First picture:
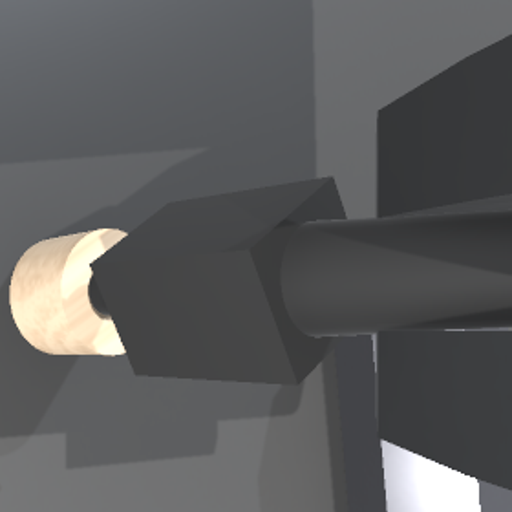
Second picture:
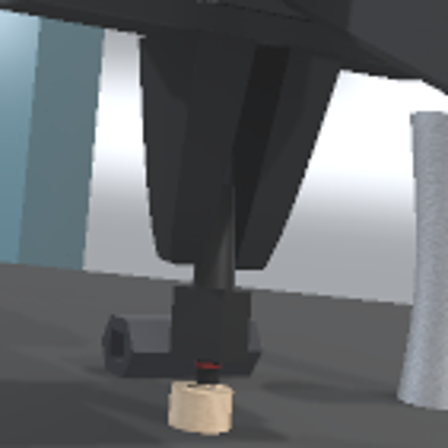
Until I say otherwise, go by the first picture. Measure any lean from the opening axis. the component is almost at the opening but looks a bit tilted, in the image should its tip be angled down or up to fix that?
its tip should be angled down.
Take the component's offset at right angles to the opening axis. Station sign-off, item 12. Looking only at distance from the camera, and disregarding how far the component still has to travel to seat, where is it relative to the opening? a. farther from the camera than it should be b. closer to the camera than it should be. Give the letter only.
b
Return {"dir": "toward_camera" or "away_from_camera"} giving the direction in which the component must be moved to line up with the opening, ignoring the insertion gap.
{"dir": "away_from_camera"}
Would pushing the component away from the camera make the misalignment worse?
No
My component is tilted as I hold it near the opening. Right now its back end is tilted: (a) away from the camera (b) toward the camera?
a
